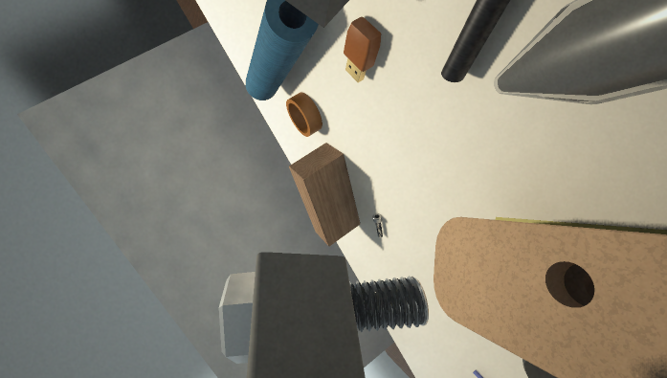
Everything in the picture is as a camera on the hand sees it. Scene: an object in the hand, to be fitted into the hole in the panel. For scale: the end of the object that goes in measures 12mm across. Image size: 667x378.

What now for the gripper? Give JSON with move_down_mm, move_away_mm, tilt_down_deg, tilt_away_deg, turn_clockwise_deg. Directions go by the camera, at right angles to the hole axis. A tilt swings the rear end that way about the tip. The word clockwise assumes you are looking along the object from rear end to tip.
{"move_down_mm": -5.5, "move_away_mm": -1.9, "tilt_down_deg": -7, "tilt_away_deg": -16, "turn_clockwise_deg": 0}
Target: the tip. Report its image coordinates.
[419, 300]
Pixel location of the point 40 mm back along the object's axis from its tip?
[259, 315]
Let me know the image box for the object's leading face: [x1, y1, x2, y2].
[410, 276, 429, 325]
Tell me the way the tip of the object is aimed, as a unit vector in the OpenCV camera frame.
[0.99, -0.11, -0.02]
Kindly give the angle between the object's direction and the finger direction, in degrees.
87°
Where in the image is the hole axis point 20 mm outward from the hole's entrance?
[509, 281]
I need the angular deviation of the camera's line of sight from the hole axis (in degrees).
36°
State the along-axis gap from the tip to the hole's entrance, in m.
0.0465 m
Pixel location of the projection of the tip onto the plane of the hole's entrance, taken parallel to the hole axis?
[566, 304]
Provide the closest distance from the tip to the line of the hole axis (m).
0.0058 m
